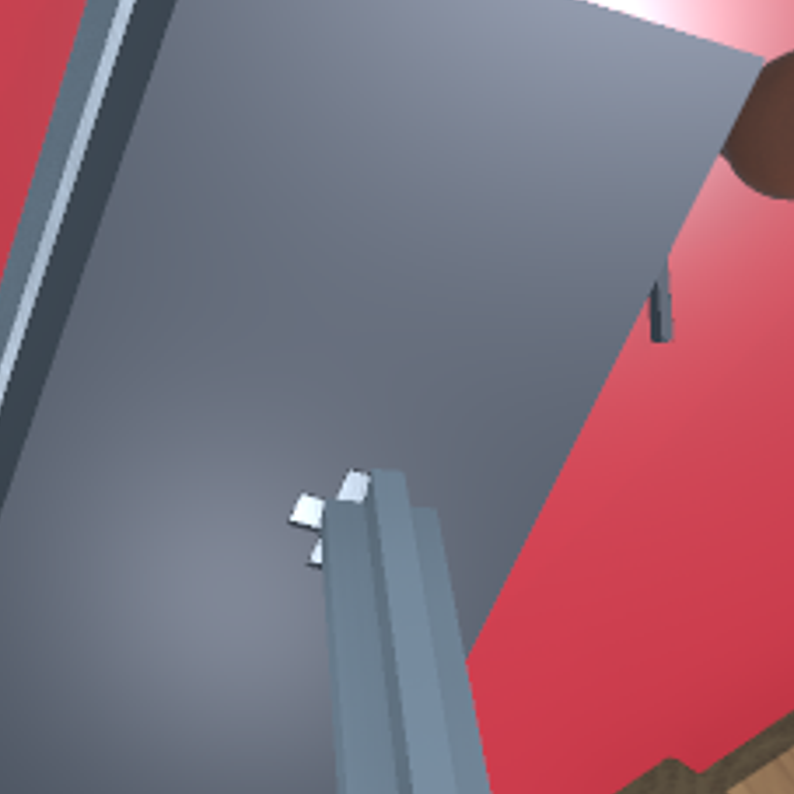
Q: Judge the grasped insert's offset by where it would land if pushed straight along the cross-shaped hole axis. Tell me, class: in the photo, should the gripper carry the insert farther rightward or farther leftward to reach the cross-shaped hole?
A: It should carry it farther leftward.

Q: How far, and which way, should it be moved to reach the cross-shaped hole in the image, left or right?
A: 1.2 mm left

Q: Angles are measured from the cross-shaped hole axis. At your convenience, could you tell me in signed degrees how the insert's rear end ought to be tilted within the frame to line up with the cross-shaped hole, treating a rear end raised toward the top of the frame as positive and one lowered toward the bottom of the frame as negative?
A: +12°

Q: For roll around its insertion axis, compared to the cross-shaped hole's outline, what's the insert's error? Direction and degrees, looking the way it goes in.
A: Counterclockwise 15°

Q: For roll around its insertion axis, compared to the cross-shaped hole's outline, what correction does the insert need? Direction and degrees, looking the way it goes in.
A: Clockwise 15°

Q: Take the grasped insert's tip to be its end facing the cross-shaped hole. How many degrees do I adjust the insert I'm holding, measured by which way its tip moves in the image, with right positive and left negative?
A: -13°

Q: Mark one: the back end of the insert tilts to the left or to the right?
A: left

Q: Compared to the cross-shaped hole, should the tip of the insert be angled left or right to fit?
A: Left.

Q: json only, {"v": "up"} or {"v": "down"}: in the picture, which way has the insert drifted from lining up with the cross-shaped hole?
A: {"v": "up"}

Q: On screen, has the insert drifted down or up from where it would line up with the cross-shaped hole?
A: Up
